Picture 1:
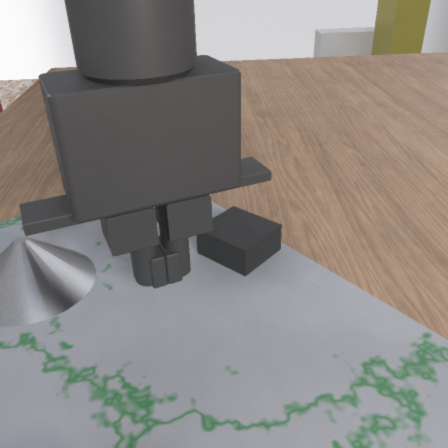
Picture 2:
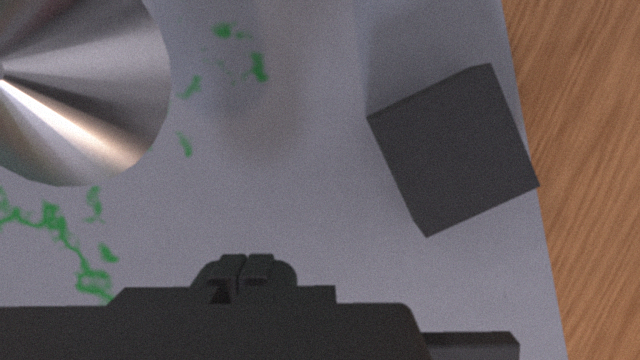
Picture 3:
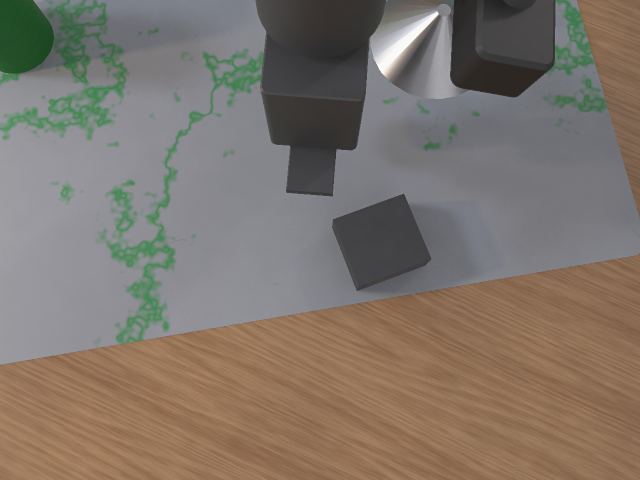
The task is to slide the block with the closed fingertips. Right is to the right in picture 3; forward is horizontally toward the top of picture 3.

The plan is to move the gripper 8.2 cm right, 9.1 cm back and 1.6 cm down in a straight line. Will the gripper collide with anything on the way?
Yes
